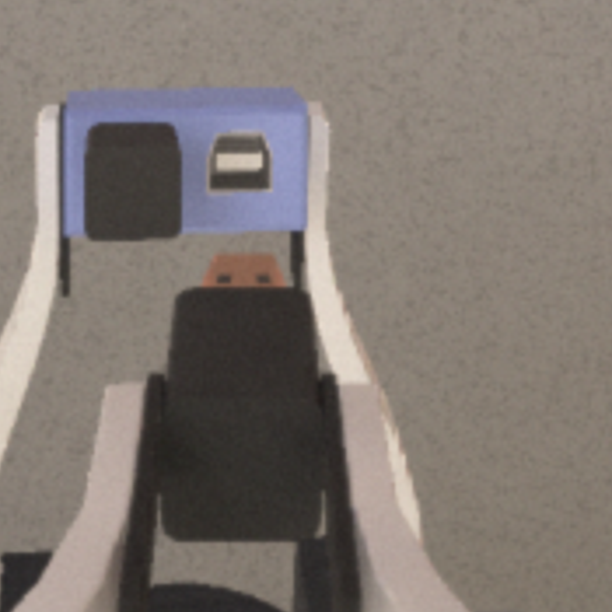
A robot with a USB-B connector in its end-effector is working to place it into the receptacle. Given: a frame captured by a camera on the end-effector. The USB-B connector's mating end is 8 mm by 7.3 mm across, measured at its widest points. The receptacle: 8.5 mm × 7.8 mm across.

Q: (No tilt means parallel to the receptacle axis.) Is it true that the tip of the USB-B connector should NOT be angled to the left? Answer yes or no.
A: no
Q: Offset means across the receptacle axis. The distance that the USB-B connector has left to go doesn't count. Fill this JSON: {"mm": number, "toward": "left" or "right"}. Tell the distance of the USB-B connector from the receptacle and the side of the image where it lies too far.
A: {"mm": 5, "toward": "left"}
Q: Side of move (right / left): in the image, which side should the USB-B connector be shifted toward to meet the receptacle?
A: Right
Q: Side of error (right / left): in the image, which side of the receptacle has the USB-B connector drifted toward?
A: Left
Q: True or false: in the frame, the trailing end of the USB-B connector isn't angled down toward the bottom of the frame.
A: False
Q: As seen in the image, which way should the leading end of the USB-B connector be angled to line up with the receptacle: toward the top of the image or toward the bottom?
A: bottom
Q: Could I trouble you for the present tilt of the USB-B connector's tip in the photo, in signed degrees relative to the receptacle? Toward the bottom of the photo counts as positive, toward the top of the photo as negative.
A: -10°
